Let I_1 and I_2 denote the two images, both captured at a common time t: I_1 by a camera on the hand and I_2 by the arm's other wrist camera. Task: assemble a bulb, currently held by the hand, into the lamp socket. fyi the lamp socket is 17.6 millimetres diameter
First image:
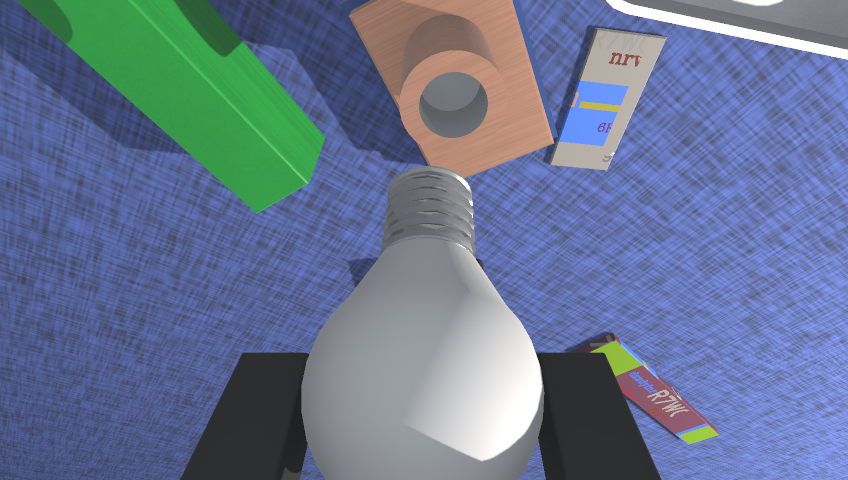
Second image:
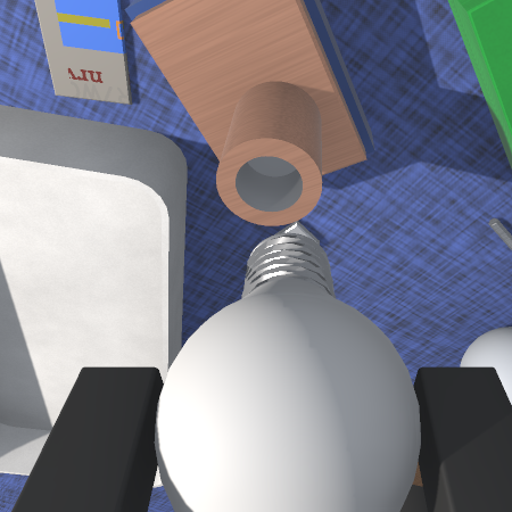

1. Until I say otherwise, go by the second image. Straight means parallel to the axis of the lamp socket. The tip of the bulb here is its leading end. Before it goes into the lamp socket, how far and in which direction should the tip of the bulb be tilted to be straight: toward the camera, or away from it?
13° toward the camera
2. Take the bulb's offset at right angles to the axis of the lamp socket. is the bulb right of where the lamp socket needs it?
yes
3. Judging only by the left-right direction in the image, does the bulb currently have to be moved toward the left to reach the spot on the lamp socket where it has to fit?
Yes
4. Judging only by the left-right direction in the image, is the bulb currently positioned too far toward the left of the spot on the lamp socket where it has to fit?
No
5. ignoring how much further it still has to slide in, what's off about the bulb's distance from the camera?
it's too close
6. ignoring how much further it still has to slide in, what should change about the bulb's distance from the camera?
make it farther
